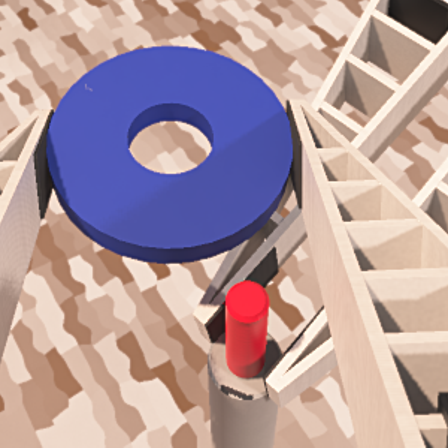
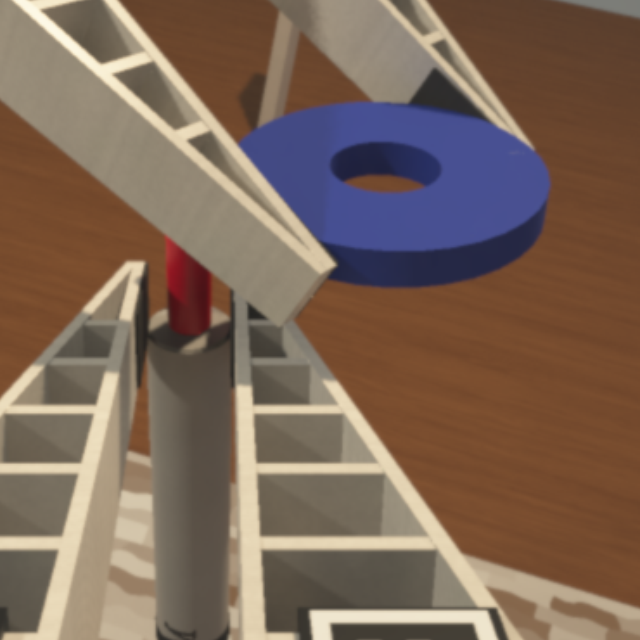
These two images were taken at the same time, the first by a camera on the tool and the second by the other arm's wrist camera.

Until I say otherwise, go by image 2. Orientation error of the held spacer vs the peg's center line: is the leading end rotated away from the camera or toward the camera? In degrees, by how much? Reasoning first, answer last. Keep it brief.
If it were straight, the held spacer would be seen about 63° from end-on
It's seen about 61° from end-on
Its back end leans 63 - 61 = 2° toward the camera, so its leading end points away from the camera
=> Away, 2 degrees
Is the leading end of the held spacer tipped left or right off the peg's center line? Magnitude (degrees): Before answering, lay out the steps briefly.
Leading end at (383, 200)
10 mm back along its center line: (386, 141)
If it were straight, that would be at (388, 140)
The difference has a component of 2.3 px left
At about 6.9 px/mm, that's 2.3 / 6.9 = 0.3 mm
Its back end leans asin(0.3 / 10) = 2° that way, so its leading end points right
=> Right, 2 degrees
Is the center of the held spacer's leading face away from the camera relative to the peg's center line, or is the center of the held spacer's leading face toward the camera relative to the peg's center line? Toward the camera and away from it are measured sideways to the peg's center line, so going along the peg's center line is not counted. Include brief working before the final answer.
Image 2: leading end at (383, 200), peg at (188, 186)
Image 1: leading end at (170, 155), peg at (247, 299)
Let g be the gap along the axis, d the offset away from image 2's camera, and s the offset to the right in image 2
s ≈ 30.4 mm
In image 2 it looks -2.4 mm out along the axis: 0.89 g + 0.45 d - 0.05 s = -2.4
In image 1 it looks 26.1 mm out along the axis: 0.43 g - 0.66 d + 0.62 s = 26.1
Solving: g = 3.4 mm, d = -8.7 mm
=> Toward
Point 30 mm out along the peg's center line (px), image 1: (250, 209)
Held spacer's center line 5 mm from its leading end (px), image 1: (170, 140)
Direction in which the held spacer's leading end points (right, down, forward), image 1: [-0.03, 0.67, 0.74]
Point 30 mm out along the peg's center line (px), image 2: (186, 5)
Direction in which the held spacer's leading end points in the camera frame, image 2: [0.03, 0.87, 0.48]
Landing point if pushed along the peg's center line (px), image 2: (381, 219)
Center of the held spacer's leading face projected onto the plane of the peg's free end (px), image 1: (171, 164)
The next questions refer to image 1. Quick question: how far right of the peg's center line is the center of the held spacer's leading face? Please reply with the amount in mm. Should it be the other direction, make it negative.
-13.2
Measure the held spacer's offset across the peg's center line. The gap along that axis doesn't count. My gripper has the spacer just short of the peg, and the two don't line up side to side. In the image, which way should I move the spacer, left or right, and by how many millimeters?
Right, 13.2 mm
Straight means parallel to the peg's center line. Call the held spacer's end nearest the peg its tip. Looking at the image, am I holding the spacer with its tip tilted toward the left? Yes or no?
Yes
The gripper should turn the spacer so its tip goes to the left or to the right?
So the tip goes to the right.
